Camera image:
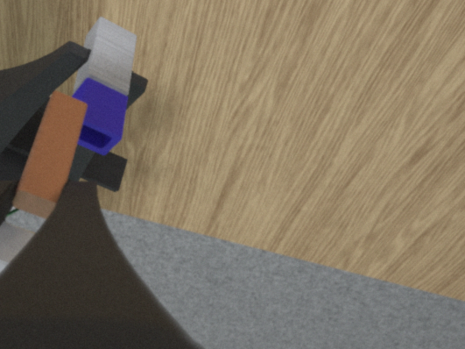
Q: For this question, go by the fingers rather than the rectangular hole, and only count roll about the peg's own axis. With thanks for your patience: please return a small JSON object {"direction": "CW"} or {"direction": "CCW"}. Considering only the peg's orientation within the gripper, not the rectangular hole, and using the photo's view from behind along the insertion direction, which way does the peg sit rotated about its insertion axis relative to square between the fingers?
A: {"direction": "CW"}
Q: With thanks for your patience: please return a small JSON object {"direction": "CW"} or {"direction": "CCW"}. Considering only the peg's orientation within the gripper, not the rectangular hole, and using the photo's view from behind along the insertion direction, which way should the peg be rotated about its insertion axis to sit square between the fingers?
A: {"direction": "CCW"}
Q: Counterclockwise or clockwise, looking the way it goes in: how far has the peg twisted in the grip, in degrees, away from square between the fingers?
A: clockwise, 25 degrees
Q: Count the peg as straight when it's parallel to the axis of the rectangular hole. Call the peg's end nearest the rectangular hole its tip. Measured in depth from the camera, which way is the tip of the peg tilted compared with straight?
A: Away from the camera
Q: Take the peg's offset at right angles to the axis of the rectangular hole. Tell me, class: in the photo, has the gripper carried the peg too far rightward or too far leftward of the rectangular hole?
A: It has carried it too far leftward.
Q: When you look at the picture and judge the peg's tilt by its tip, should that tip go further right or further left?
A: The tip should go further left.
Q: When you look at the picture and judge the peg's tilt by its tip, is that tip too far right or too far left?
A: The tip is too far right.
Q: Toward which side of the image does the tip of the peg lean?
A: Right
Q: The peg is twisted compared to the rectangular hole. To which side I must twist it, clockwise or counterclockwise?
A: Clockwise
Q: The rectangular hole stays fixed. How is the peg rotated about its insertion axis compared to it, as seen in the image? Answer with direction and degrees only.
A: counterclockwise 7 degrees
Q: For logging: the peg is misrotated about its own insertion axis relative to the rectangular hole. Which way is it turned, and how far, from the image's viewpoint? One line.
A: counterclockwise 7 degrees
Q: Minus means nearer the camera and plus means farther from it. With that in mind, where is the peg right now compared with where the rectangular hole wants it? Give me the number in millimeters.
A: -14 mm
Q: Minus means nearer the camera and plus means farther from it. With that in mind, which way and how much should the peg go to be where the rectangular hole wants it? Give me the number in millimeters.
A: +14 mm
